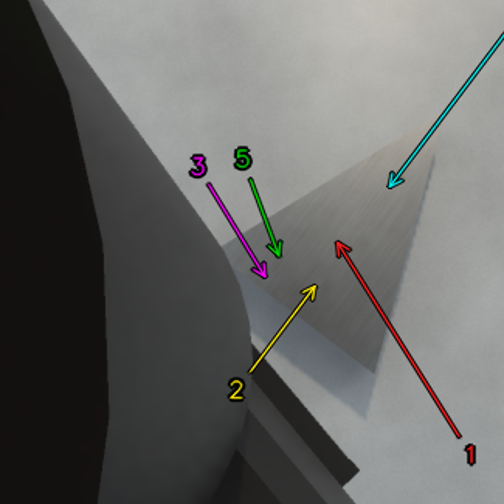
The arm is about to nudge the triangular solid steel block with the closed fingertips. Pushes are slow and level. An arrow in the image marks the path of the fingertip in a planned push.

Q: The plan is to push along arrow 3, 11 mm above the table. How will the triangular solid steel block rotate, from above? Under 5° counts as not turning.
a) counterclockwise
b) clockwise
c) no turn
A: a

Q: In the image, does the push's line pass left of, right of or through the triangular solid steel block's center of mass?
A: Left of it

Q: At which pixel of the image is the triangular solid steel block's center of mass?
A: (344, 246)

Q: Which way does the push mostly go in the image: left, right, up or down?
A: down

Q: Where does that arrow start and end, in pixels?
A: From (208, 184) to (264, 276)
